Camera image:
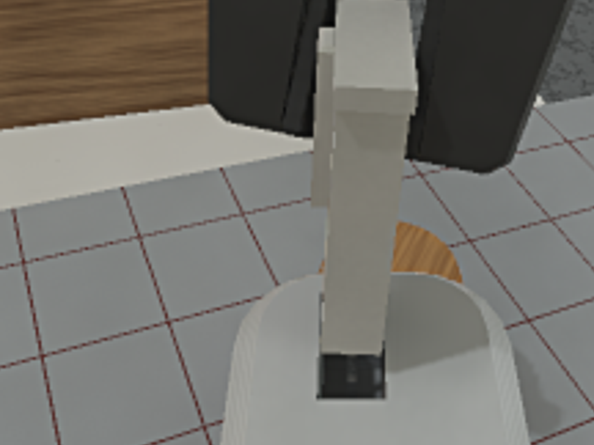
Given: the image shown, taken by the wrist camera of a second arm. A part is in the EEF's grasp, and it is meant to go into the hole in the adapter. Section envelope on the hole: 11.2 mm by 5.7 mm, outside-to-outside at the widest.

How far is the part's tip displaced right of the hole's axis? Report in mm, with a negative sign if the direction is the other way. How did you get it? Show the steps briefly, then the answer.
Tip at x=350, y=305, hole at x=351, y=342
Gap along the axis ≈ 2.9 mm
Pushed straight in, it lands at x=350, y=327
Its miss has a component of 0.6 px left
Scale that way ≈ 11.29 px/mm
Offset = 0.6 / 11.29 = 0.1 mm
Final answer: -0.1

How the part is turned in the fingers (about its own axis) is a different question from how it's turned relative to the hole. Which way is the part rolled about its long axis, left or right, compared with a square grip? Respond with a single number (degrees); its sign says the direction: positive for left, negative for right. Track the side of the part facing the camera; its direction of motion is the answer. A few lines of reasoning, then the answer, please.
Across its tip, its midline runs from x=322, y=304 to x=379, y=306
Square in the fingers, that would run from x=323, y=297 to x=378, y=313
So it's rolled about 18° right
Final answer: -18

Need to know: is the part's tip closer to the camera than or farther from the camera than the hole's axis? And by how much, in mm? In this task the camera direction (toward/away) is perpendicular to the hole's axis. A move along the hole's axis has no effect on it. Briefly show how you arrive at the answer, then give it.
Tip at x=350, y=305, hole at x=351, y=342
Gap along the axis ≈ 2.9 mm
Pushed straight in, it lands at x=350, y=327
Its miss has a component of 14.6 px farther from the camera
Scale that way ≈ 9.34 px/mm
Offset = 14.6 / 9.34 = 1.6 mm
Final answer: 1.6 mm farther

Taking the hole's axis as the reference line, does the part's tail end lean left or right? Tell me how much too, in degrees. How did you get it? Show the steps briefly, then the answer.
Tip at x=350, y=305
20 mm back along its center line: x=366, y=125
If it were straight, that would be at x=350, y=124
The difference has a component of 16.2 px right
At about 13.21 px/mm, that's 16.2 / 13.21 = 1.2 mm
Its tail end leans asin(1.2 / 20) = 3° that way, so its tip points left
Final answer: 3 deg right

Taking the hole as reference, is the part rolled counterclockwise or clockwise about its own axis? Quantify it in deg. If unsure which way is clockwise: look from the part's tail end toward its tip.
0 deg

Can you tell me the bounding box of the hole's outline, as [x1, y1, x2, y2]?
[316, 291, 386, 399]

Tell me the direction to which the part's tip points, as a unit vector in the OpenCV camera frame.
[-0.06, 0.85, 0.52]

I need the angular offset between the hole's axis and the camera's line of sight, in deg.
38

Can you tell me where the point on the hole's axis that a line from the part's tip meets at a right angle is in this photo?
x=351, y=319

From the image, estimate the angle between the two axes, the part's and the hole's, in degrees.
4

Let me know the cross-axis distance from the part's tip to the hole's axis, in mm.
1.6
